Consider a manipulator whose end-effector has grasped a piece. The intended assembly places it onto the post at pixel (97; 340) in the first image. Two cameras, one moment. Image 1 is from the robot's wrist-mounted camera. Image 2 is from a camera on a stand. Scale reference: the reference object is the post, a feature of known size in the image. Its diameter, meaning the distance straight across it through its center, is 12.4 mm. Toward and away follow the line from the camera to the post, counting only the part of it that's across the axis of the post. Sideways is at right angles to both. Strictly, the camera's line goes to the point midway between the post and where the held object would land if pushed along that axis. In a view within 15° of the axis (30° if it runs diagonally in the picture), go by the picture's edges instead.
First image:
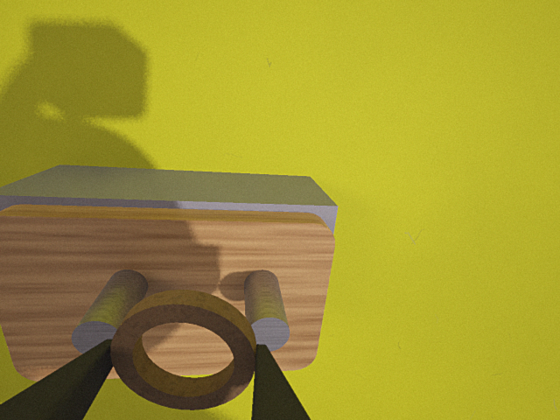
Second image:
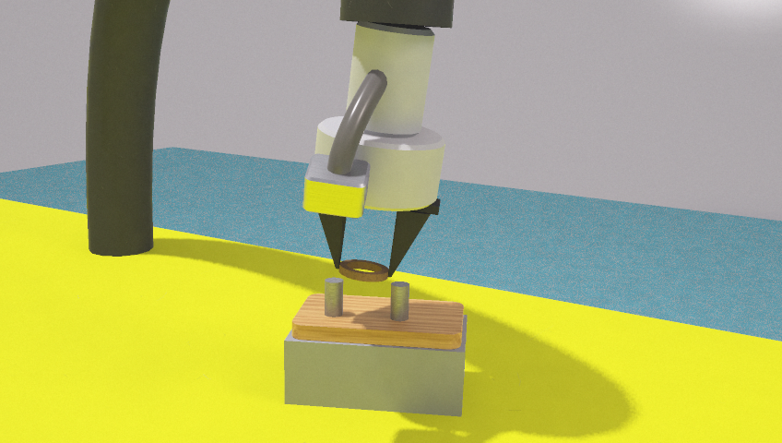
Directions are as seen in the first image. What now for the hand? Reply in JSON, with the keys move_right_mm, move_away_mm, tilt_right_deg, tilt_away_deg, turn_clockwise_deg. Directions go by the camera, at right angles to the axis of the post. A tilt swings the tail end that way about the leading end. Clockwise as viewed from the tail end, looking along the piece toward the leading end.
{"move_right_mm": -21.4, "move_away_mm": 12.4, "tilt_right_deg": 6, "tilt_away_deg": -3, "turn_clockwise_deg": 0}
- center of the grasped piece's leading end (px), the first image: (189,343)
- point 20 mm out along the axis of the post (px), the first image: (52,417)
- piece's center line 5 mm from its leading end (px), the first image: (184,361)
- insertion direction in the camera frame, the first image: [-0.12, -0.36, 0.93]
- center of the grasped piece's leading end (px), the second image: (363,274)
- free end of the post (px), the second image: (400,284)
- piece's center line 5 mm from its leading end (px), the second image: (364,267)
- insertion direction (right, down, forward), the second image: [-0.03, 0.97, 0.23]
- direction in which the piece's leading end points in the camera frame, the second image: [-0.14, 0.97, 0.22]
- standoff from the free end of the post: 6.6 mm
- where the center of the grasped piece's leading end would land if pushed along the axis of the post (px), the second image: (363,283)
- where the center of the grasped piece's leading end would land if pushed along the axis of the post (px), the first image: (193,324)
